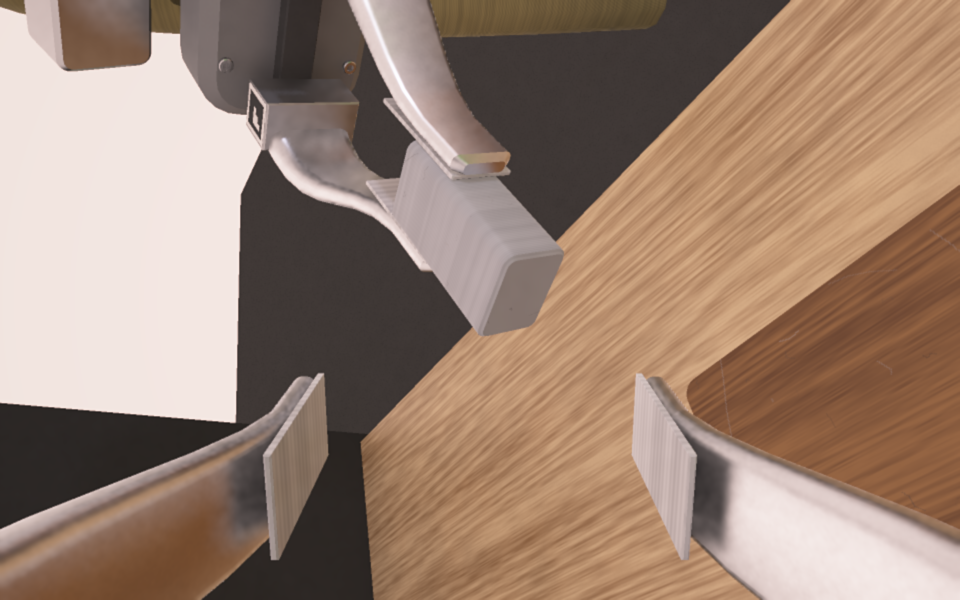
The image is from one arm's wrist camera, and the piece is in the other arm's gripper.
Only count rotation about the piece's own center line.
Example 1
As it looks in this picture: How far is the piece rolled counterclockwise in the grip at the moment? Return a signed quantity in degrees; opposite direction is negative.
0

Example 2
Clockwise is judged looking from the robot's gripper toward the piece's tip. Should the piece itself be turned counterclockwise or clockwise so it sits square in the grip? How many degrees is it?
0°
